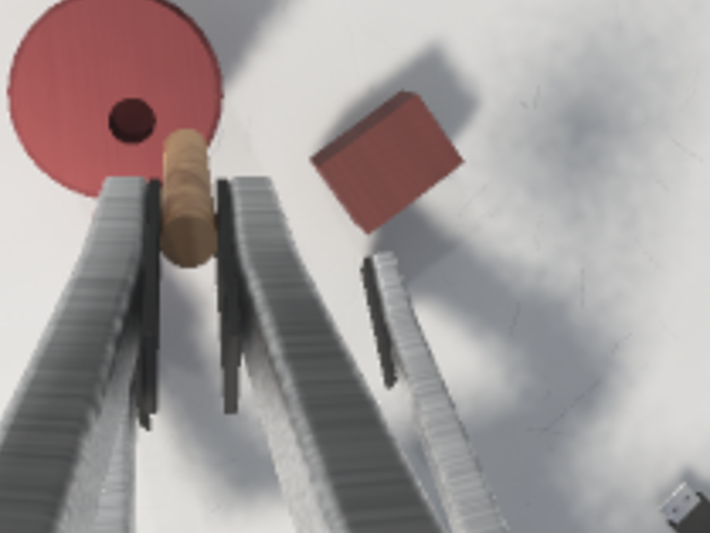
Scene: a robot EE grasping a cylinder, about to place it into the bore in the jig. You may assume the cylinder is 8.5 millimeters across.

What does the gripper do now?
Tilt the cylinder's tail end 8 degrees up in the image, pivoting on its leading end. Shift the cylinder 11.7 mm left and 2.3 mm up in the image. Then guide it straight in.
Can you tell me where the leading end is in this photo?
(185, 148)
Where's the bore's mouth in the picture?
(131, 121)
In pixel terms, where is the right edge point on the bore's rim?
(155, 121)
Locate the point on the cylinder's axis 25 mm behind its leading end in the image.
(186, 186)
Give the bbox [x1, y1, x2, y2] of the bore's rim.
[108, 97, 155, 144]
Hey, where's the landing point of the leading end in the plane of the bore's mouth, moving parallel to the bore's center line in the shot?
(182, 130)
